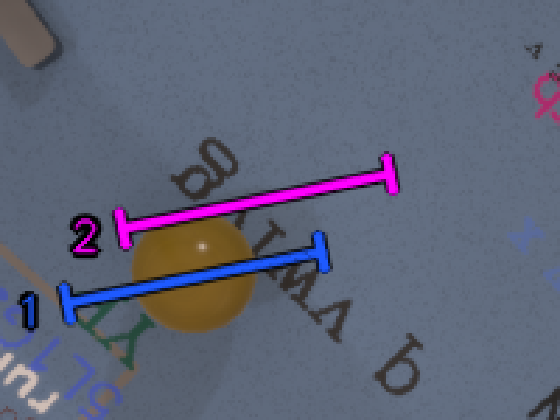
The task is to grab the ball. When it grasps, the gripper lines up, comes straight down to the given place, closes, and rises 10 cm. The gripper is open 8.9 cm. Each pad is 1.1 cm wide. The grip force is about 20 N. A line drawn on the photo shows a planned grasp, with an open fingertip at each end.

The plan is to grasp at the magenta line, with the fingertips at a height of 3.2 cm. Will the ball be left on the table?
Yes.
